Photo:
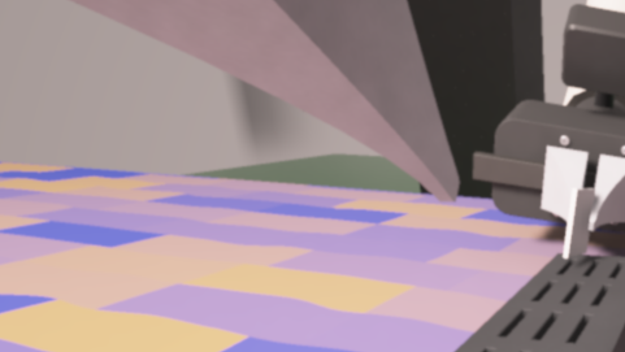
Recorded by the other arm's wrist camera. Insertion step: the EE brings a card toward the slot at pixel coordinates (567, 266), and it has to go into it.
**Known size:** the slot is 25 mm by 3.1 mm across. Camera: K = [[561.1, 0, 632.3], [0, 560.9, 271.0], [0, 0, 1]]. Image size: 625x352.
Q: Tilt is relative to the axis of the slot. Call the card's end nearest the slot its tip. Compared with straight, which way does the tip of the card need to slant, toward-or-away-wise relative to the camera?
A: Away from the camera
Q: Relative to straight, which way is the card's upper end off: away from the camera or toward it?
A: Its upper end is off away from the camera.
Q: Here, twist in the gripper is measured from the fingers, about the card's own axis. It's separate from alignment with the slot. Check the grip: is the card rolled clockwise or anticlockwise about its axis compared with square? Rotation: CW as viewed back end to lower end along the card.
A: Clockwise
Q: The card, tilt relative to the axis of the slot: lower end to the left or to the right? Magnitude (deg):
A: 9° left
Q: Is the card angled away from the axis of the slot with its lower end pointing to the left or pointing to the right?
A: Left
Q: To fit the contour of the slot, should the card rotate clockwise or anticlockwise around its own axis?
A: Anticlockwise
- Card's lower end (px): [575, 255]
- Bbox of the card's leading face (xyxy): [563, 252, 586, 258]
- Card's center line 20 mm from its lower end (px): [581, 214]
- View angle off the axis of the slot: 72°
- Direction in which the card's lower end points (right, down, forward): [-0.16, 0.97, 0.18]
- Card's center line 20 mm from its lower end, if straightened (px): [574, 214]
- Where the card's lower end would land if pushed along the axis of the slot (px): [575, 263]
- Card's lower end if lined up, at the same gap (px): [566, 257]
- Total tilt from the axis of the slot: 11°
